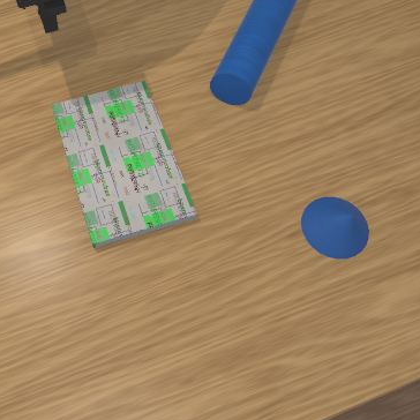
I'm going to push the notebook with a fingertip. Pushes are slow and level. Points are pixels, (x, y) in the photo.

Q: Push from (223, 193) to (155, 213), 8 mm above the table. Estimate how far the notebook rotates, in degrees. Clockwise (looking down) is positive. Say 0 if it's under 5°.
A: 19
